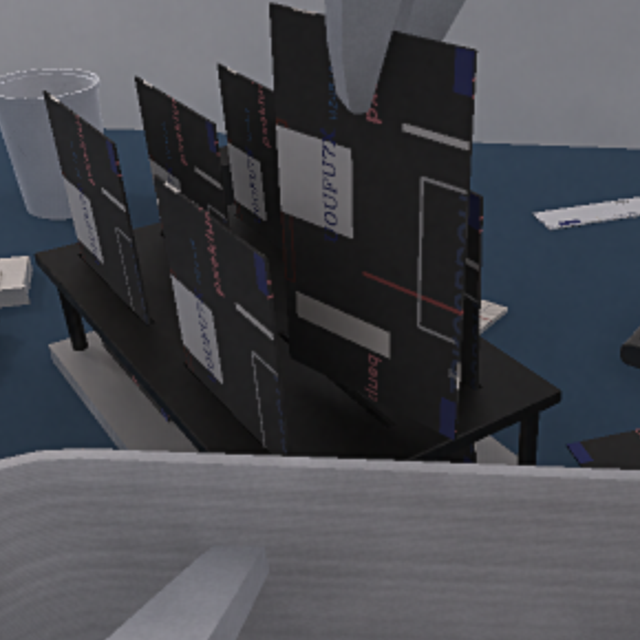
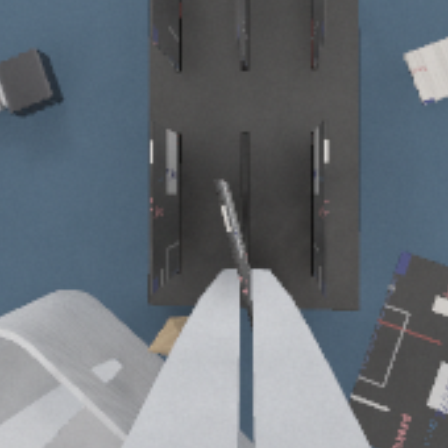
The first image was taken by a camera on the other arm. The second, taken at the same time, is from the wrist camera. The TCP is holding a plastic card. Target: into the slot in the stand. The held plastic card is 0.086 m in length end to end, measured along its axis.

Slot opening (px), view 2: (245, 203)
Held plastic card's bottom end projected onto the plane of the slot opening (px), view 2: (244, 250)
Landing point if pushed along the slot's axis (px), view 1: (369, 408)
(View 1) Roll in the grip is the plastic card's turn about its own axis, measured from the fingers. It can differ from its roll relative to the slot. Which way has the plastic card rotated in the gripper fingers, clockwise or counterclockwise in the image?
Counterclockwise
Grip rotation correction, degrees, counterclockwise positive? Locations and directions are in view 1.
-14.0°
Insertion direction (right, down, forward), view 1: [-0.03, 0.84, 0.55]
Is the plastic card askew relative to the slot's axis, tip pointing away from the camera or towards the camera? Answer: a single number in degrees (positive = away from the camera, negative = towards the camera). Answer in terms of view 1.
-1.4
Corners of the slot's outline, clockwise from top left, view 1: (279, 334), (283, 332), (389, 422), (385, 423)
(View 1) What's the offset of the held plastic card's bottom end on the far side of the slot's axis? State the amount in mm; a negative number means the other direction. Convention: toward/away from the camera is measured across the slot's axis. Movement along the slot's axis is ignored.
-16.0
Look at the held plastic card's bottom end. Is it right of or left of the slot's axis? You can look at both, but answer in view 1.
Right
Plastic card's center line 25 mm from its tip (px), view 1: (367, 304)
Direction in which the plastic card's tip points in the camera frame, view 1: [-0.06, 0.85, 0.52]
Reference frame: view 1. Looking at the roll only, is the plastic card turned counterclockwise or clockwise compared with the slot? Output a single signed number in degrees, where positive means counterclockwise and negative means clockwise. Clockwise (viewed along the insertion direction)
14.0
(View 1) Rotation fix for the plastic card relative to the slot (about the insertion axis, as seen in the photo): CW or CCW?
CW
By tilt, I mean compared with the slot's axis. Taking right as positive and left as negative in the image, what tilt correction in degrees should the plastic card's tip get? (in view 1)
2.2°
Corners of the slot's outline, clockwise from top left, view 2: (243, 136), (246, 136), (246, 270), (243, 270)
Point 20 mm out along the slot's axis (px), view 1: (325, 307)
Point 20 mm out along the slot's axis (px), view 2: (242, 204)
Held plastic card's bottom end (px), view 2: (244, 251)
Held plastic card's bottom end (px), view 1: (368, 396)
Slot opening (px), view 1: (331, 375)
